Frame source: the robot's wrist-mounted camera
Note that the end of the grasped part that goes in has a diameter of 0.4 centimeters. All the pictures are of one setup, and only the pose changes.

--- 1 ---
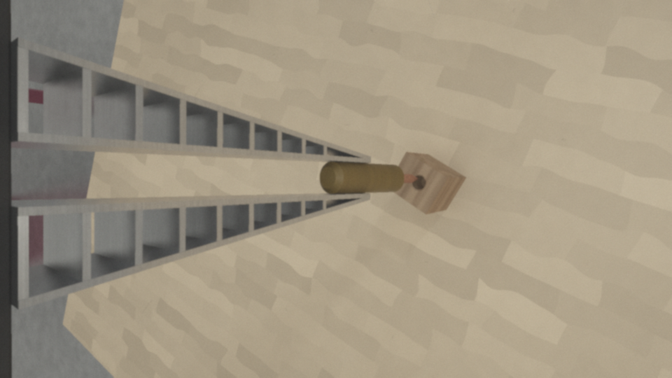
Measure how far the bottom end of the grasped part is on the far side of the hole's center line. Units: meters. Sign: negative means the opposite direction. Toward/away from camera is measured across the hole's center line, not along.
-0.0003
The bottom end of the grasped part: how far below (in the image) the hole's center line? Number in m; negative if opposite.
-0.0018

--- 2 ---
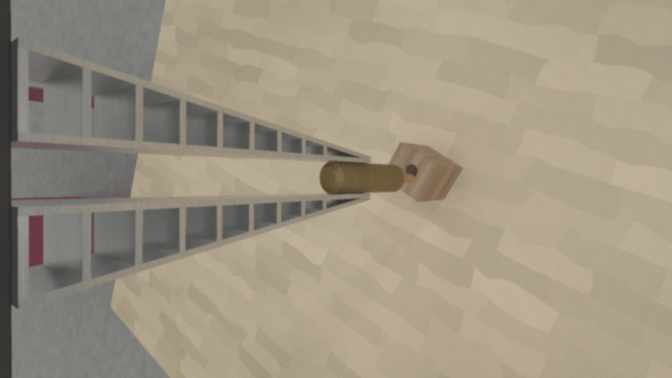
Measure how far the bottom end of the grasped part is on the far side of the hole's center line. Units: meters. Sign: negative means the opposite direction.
-0.0075
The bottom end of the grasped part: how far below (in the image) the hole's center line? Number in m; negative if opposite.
0.0034

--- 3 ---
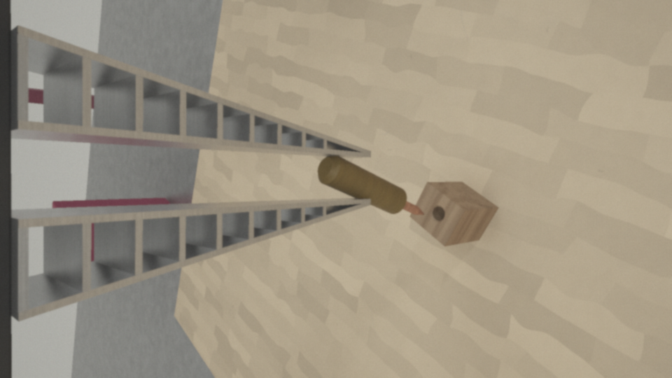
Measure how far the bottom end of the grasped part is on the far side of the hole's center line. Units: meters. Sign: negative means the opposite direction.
0.0020
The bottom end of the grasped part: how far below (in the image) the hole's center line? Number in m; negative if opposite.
-0.0003

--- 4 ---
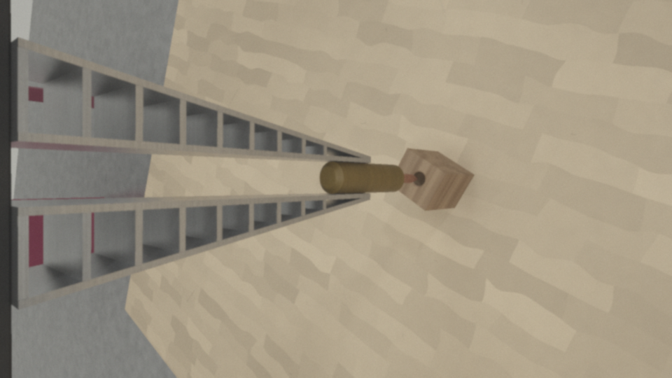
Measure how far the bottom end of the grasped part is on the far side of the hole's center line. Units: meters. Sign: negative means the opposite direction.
0.0000
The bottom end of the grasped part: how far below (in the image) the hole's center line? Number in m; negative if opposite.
0.0000

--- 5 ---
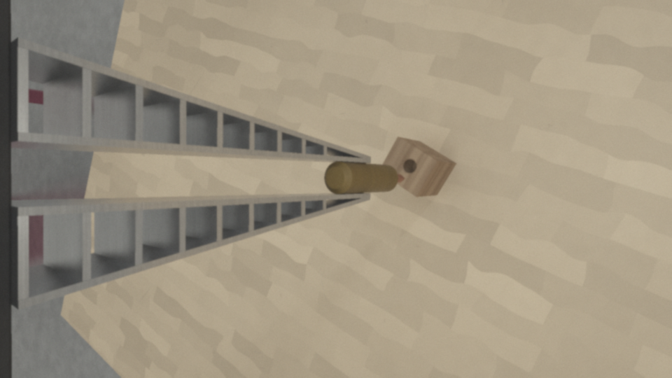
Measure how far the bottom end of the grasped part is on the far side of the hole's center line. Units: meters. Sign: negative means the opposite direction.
0.0003
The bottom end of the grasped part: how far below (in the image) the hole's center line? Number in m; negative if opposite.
0.0060

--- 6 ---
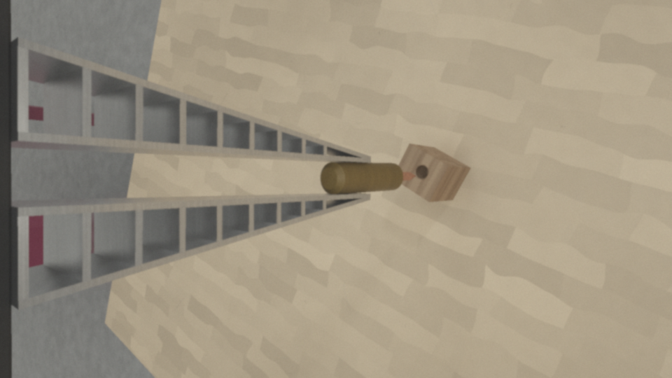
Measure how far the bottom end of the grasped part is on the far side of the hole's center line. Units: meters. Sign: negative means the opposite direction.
-0.0027
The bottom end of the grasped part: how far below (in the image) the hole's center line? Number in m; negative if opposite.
0.0020
